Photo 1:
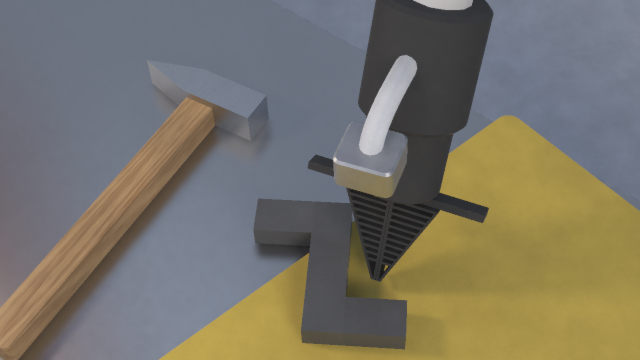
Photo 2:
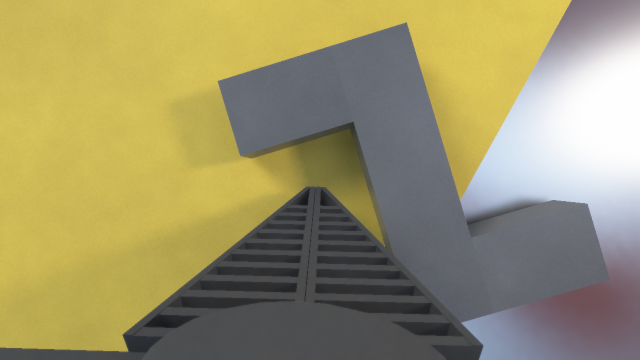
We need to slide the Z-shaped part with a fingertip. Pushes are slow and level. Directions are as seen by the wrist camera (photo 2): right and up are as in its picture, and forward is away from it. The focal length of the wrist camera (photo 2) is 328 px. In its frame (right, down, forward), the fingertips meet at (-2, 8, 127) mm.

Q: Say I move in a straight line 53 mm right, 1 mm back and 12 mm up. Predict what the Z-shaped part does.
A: It slides along with almost no turn.

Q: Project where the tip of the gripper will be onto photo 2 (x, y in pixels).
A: (454, 170)

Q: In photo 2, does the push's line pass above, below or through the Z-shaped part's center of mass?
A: Through it
